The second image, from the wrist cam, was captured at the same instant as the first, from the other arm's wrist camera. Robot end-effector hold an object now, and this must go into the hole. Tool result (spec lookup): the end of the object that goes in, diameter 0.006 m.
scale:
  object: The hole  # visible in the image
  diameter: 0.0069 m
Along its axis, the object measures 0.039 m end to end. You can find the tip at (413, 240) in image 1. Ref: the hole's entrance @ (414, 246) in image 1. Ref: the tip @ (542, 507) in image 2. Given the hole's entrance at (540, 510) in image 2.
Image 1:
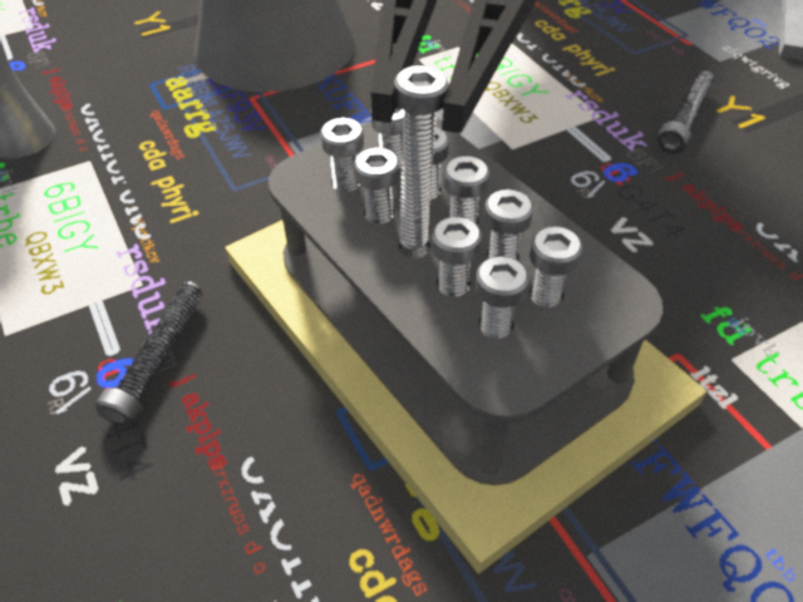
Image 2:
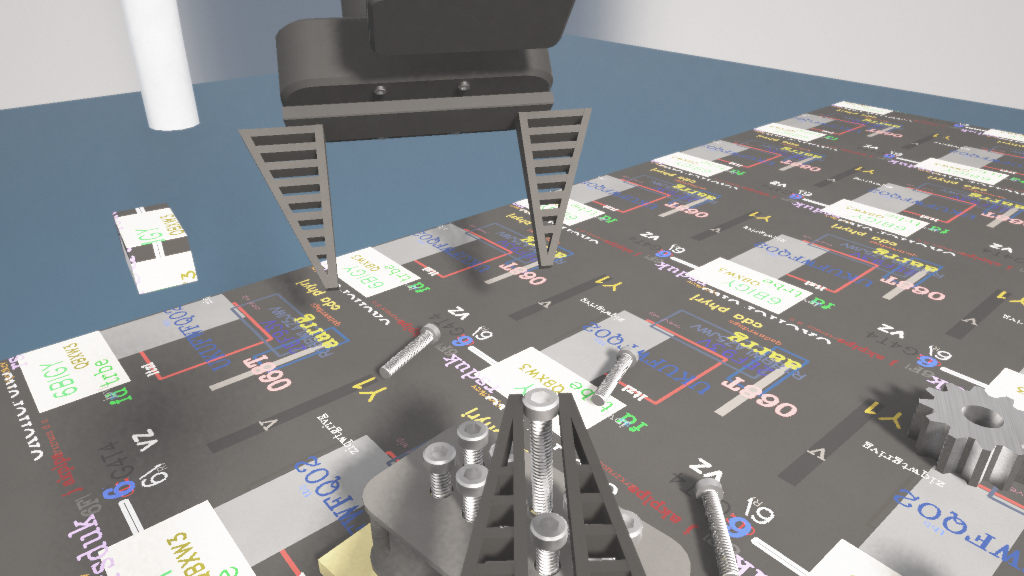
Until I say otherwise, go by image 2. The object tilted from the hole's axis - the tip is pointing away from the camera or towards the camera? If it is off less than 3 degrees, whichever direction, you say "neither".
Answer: neither

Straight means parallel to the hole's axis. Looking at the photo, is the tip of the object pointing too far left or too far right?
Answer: It's pointing too far right.

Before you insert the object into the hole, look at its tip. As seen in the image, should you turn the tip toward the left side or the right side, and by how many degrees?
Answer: The left side, 2 degrees
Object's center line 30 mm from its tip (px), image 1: (419, 120)
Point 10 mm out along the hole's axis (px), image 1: (414, 211)
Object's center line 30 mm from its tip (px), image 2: (541, 423)
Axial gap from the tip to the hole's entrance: 1.4 mm
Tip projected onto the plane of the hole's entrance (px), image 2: (542, 511)
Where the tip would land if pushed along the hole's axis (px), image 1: (413, 244)
